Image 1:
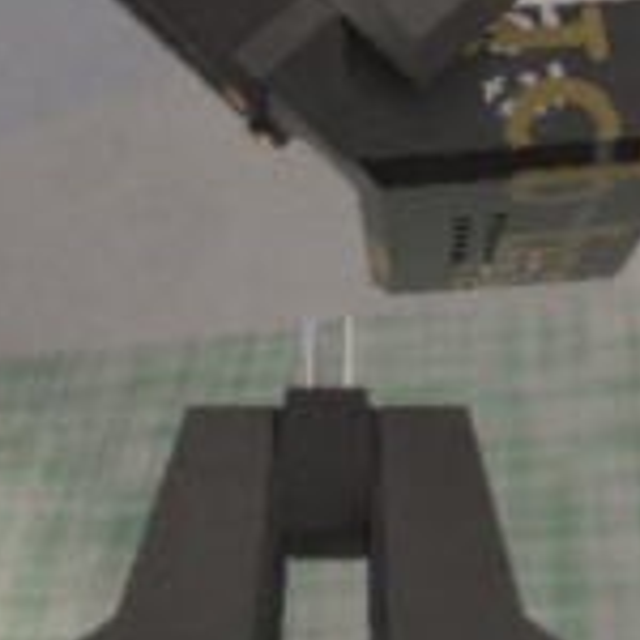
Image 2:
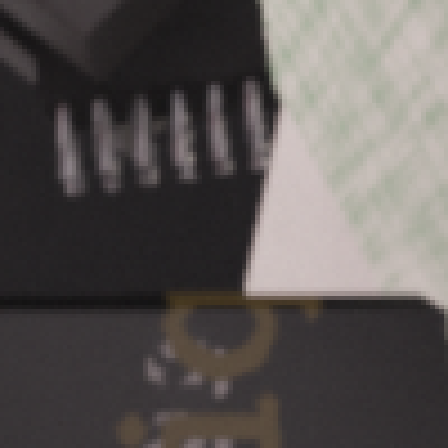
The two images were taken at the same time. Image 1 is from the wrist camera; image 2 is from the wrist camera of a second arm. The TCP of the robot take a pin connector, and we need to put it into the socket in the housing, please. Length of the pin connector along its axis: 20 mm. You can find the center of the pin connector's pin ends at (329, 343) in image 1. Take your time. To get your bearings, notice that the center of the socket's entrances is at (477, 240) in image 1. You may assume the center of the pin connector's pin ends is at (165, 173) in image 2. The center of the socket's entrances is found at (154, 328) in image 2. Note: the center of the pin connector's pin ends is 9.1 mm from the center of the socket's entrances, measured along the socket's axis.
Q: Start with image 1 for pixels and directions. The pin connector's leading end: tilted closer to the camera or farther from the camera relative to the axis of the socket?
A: Farther
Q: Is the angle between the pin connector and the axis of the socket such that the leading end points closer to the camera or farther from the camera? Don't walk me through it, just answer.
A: Farther
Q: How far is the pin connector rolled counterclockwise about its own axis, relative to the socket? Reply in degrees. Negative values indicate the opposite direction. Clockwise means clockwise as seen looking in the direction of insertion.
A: -3
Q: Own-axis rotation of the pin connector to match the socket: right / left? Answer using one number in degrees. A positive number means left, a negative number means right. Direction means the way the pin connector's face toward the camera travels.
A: +3
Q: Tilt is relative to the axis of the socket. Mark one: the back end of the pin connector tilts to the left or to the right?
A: left
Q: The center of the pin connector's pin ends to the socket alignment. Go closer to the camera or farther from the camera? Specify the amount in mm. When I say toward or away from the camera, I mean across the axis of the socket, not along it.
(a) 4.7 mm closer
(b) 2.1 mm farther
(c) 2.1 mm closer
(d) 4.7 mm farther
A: c
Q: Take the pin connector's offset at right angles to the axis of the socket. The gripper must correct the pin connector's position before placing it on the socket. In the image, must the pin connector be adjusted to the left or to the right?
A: To the right
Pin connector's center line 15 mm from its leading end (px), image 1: (327, 494)
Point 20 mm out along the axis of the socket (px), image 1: (498, 437)
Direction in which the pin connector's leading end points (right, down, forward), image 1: [0.00, -0.88, 0.48]
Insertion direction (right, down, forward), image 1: [-0.07, -0.92, 0.39]
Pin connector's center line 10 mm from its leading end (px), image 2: (156, 75)
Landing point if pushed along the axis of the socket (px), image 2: (163, 267)
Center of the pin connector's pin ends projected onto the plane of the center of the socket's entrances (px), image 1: (324, 257)
